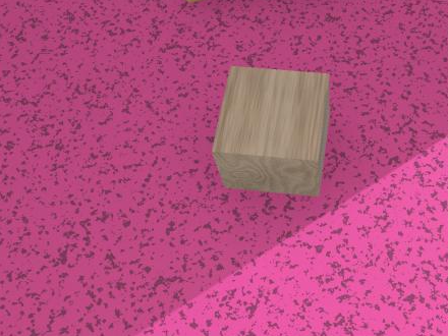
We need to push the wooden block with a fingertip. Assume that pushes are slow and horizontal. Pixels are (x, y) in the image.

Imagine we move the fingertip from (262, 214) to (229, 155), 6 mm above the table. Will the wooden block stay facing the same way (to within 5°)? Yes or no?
No
